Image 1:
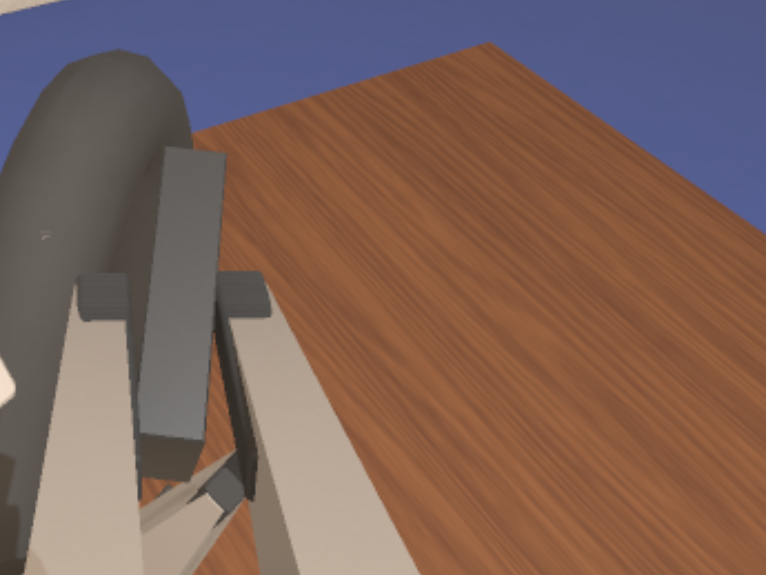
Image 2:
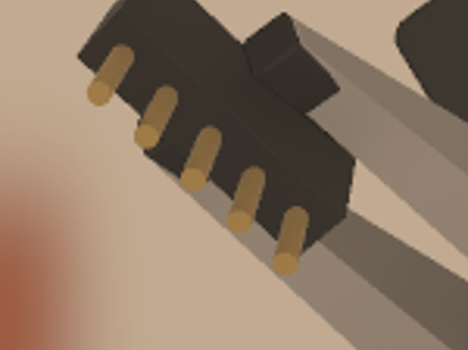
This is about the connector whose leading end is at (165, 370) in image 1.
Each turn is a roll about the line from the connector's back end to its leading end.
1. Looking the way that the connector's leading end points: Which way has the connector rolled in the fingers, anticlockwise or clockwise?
clockwise
